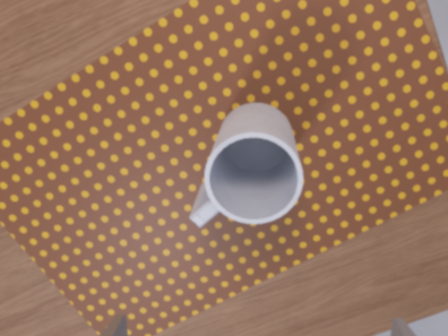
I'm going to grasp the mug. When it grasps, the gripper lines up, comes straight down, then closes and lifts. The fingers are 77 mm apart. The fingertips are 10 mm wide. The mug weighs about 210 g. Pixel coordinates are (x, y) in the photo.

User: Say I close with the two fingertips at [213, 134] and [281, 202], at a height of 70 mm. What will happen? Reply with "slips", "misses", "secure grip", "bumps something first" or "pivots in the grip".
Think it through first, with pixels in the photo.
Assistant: Way in: clear.
The fingers overlap it by 29 mm from their tips.
Width at the pads: 68 mm
Once gripped, the pads press on it head-on.
Weight: about 210 g
Center of mass: [249, 159], 5 mm horizontally from the middle of where it's gripped
The pads can hold that.
Answer: secure grip
